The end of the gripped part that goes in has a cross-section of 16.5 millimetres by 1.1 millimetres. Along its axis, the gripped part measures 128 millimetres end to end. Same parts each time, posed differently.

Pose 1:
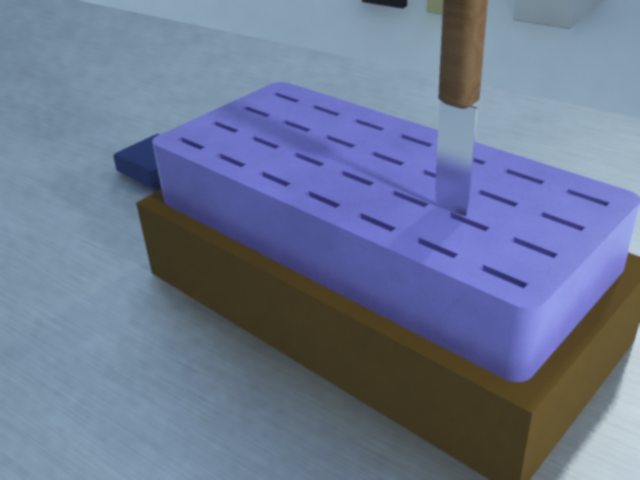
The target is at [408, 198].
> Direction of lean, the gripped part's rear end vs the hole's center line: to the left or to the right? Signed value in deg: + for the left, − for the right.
0
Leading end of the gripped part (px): [451, 210]
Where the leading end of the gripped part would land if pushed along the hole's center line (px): [451, 211]
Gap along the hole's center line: 0.8 mm

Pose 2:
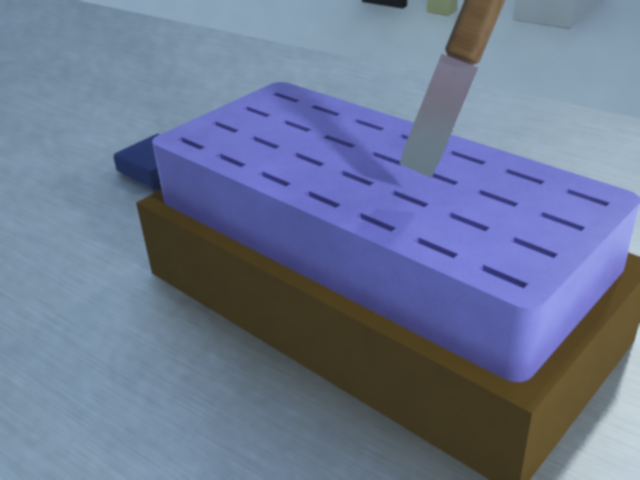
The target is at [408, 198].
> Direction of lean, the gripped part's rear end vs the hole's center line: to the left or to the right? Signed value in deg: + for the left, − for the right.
-20
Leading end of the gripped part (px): [415, 170]
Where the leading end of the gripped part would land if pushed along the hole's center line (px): [414, 196]
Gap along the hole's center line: 12.8 mm
